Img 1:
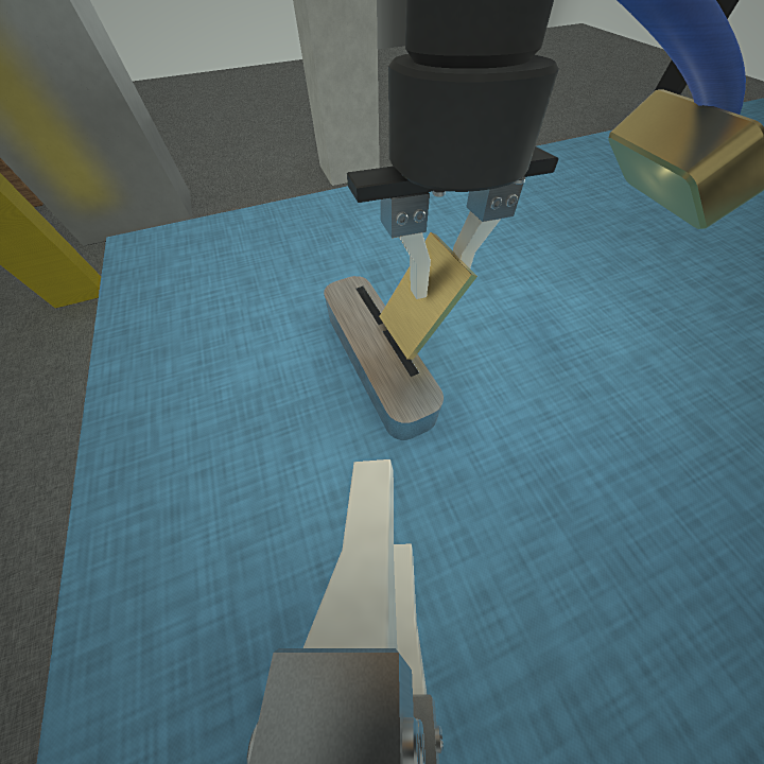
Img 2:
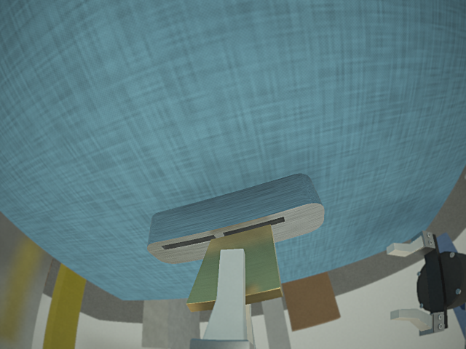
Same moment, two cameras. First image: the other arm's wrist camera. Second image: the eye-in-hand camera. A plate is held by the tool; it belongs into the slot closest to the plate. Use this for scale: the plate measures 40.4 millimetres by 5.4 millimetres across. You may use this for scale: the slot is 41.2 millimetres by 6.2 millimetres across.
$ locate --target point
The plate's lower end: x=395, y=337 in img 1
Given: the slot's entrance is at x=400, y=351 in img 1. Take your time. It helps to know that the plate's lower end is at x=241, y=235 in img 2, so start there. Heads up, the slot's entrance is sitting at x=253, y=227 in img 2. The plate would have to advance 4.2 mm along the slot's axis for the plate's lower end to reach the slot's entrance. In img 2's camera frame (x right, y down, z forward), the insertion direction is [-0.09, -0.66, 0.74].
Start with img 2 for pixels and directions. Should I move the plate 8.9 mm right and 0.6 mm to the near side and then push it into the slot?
Not yet. Tilt the plate's back end 5.5 deg right and 32.2 deg to the far side, pivoting on its tip. Then make that move, and push it straight in.

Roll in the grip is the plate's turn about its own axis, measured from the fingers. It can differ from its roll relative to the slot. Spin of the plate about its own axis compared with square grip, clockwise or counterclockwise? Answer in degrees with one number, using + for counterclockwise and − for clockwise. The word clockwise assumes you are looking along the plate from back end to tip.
10.6
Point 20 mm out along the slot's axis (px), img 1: x=401, y=331
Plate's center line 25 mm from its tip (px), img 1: x=415, y=307
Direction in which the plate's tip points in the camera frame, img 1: [-0.47, 0.65, 0.60]
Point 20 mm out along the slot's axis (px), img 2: x=258, y=254
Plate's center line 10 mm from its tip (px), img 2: x=240, y=243
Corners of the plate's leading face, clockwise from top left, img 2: x=210, y=239, x=270, y=224, x=272, y=231, x=213, y=246
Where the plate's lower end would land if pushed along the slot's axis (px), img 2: x=240, y=230
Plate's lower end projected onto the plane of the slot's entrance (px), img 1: x=395, y=341
